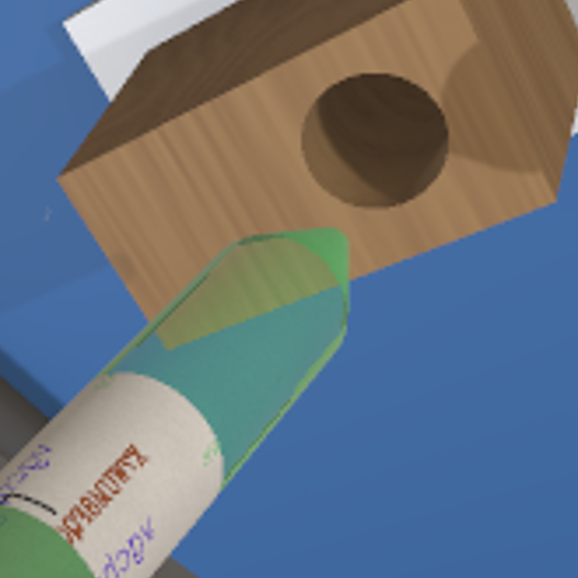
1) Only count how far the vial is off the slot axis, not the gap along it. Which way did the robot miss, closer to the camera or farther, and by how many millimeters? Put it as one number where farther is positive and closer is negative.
+5.9 mm

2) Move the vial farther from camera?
No

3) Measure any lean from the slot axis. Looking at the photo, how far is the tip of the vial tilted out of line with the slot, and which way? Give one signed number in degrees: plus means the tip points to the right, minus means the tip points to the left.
12°

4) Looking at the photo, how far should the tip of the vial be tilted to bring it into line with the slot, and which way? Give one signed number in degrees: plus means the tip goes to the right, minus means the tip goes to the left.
-12°

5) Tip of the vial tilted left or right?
Right
